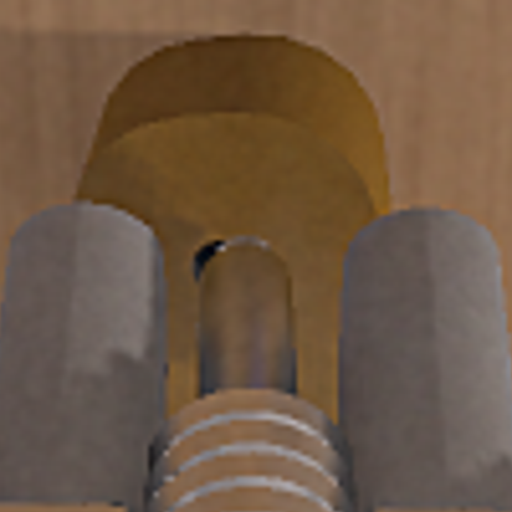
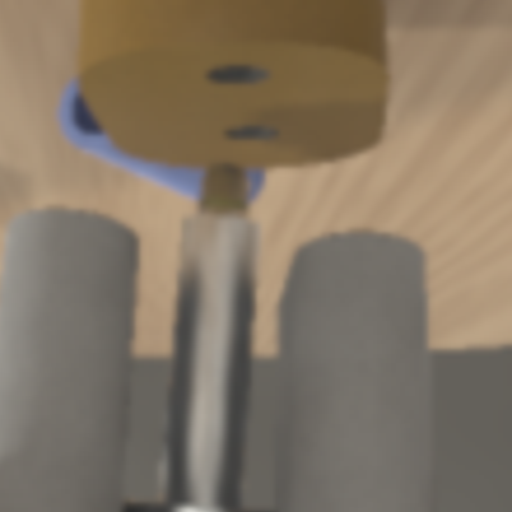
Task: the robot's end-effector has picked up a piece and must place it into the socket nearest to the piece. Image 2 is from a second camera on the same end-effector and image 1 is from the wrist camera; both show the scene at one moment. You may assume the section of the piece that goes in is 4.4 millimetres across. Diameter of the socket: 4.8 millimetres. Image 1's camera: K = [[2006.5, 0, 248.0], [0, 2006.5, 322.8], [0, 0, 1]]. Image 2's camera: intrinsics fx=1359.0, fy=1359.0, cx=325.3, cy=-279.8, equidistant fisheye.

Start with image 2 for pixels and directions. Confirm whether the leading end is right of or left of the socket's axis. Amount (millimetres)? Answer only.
2.2 mm left

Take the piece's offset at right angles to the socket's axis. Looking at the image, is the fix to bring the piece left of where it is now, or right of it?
The fix is to bring it right.

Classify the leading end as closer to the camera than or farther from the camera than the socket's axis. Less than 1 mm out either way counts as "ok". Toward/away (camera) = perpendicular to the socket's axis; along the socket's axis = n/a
Farther

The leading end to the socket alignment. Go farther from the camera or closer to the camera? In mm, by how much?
2.7 mm closer

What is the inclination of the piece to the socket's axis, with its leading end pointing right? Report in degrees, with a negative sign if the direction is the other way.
6

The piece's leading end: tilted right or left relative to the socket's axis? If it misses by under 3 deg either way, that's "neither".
Right
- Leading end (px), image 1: (244, 252)
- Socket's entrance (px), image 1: (222, 267)
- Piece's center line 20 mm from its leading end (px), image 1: (247, 395)
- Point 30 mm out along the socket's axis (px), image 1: (177, 502)
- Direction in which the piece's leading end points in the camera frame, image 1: [-0.01, -0.51, 0.86]
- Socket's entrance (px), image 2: (251, 133)
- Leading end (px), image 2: (226, 167)
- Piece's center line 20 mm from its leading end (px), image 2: (208, 395)
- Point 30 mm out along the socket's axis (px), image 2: (262, 484)
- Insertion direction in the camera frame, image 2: [-0.04, -0.84, 0.54]
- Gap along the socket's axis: 2.3 mm
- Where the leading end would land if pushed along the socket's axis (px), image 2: (226, 141)
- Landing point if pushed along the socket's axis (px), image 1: (247, 237)
